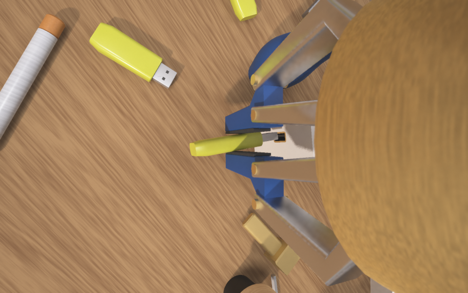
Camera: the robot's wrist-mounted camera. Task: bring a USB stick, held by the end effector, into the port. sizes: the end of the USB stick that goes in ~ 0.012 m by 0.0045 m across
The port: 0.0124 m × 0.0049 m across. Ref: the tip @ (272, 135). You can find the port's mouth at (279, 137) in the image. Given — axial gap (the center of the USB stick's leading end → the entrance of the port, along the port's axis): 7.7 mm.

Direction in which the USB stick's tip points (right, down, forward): [0.91, -0.16, 0.37]
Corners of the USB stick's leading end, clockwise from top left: (267, 132), (277, 131), (278, 139), (268, 139)
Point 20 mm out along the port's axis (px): (252, 140)
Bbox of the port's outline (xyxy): [274, 133, 285, 141]
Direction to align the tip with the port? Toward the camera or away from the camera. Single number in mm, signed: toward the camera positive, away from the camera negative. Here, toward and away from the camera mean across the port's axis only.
-4.3
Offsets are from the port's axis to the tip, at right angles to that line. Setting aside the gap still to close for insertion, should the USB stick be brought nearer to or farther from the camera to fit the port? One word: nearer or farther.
farther
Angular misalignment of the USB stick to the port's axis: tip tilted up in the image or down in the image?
Up
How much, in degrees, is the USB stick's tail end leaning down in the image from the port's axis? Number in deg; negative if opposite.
3
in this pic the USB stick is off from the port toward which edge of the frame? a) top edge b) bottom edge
a
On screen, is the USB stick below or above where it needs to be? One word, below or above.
above
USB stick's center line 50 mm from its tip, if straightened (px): (195, 143)
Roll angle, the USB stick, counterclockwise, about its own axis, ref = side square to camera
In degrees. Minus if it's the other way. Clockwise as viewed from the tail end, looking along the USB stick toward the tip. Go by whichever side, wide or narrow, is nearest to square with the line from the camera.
-3
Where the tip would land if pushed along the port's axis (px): (283, 134)
